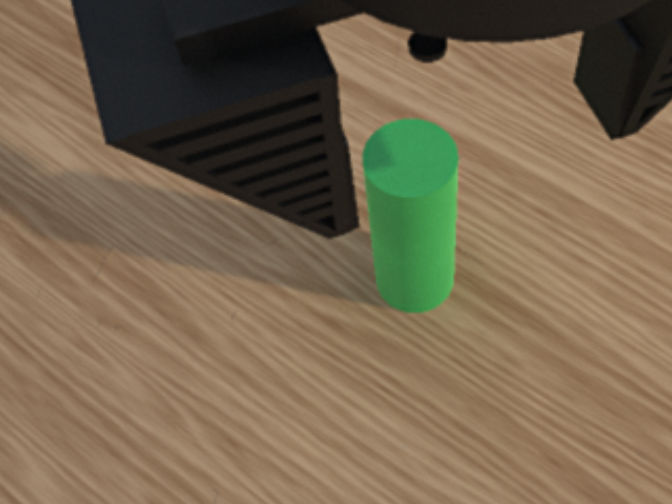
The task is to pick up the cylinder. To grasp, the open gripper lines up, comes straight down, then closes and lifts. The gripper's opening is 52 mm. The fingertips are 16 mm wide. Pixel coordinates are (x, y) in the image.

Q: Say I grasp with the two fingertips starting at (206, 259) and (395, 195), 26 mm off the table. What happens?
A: A finger hits the cylinder on the way in.
